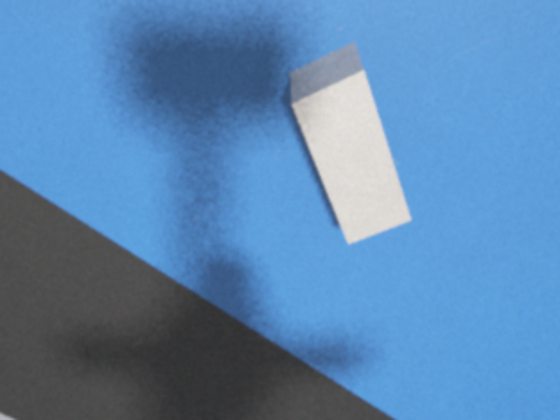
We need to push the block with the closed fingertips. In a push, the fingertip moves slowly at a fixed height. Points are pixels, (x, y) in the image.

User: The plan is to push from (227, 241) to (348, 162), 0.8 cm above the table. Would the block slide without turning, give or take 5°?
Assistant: No.

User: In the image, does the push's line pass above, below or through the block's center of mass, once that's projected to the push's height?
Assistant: Below it

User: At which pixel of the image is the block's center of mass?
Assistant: (351, 147)

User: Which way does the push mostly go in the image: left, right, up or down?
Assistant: right
